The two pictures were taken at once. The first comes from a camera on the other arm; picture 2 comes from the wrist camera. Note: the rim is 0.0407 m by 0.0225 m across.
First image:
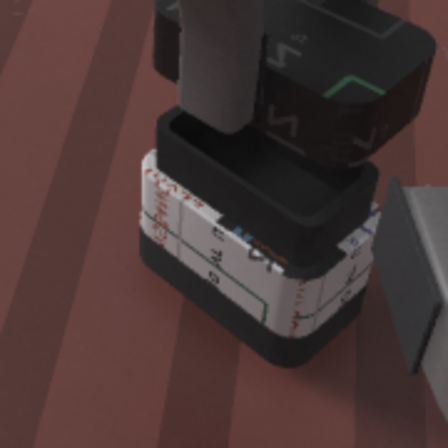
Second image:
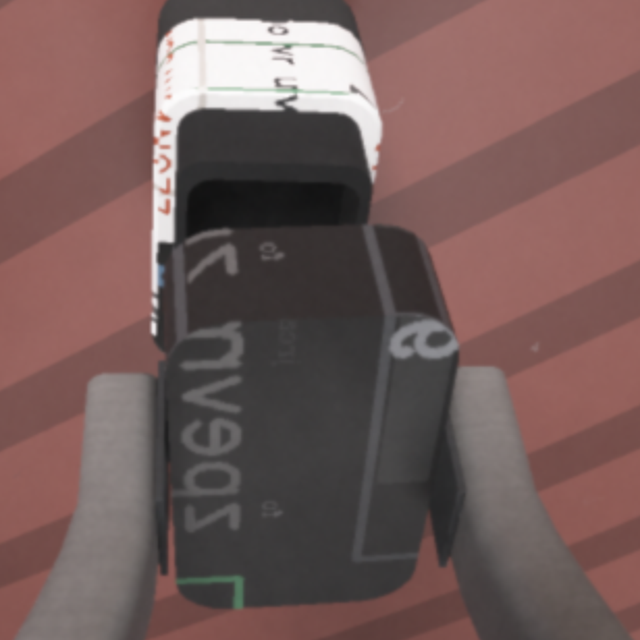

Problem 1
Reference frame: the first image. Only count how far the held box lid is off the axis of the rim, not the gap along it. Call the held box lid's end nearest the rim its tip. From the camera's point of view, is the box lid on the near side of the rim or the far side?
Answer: The far side.
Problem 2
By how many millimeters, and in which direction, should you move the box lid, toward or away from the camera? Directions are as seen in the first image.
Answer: 1.8 mm toward the camera
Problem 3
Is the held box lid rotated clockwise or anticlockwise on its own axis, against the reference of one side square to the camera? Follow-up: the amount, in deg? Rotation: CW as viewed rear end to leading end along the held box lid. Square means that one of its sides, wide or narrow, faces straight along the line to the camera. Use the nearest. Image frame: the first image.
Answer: 31° clockwise
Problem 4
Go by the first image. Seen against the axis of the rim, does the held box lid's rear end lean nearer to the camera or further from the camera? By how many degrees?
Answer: 2° further
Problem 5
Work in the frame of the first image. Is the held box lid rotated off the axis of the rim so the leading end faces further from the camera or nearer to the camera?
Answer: nearer
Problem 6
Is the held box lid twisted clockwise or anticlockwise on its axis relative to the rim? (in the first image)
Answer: anticlockwise
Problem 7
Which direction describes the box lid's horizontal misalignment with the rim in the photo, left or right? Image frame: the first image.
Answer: Right
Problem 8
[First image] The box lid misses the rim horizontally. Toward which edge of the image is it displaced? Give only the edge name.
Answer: right
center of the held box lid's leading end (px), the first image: [281, 83]
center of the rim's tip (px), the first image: [264, 146]
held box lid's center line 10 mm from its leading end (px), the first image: [288, 39]
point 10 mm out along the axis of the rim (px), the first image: [269, 107]
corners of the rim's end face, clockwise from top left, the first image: [149, 122], [224, 73], [386, 171], [311, 232]
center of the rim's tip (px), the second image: [264, 299]
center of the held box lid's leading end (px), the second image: [291, 387]
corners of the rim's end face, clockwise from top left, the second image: [176, 160], [376, 166], [335, 413], [169, 411]
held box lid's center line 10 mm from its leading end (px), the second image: [301, 453]
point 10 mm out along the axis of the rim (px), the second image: [268, 357]
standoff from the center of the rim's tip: 14.6 mm
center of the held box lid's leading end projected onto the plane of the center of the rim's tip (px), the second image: [283, 302]
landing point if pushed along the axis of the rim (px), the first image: [273, 141]
